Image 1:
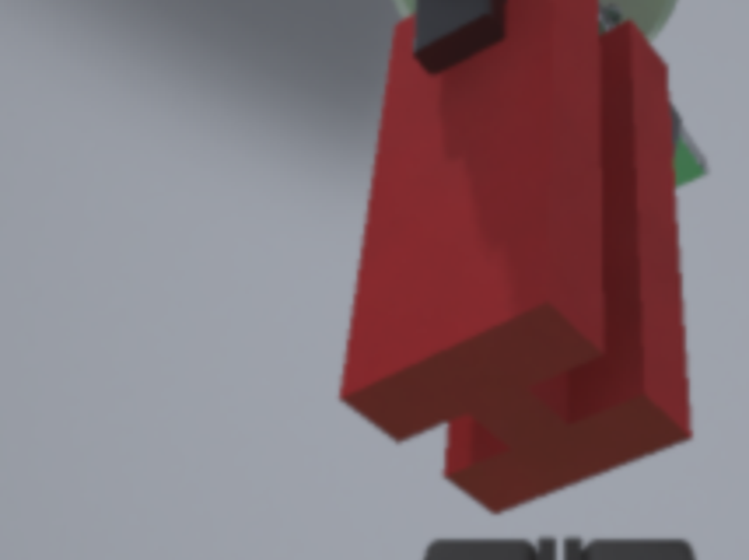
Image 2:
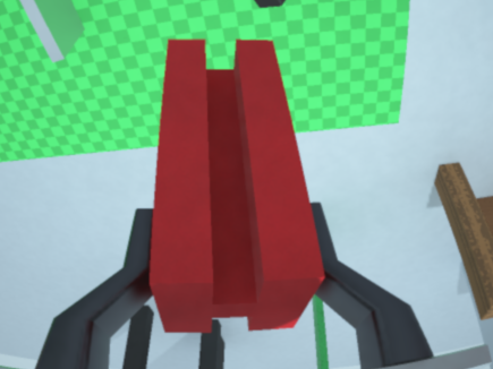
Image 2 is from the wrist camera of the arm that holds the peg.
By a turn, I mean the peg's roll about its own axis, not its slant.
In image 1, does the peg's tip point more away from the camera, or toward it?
Toward
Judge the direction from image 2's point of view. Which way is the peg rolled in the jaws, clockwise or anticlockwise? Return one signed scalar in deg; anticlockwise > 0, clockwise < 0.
-3.9
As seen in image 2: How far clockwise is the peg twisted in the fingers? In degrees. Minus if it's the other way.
+3.9
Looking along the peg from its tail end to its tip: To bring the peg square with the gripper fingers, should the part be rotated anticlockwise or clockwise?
Anticlockwise
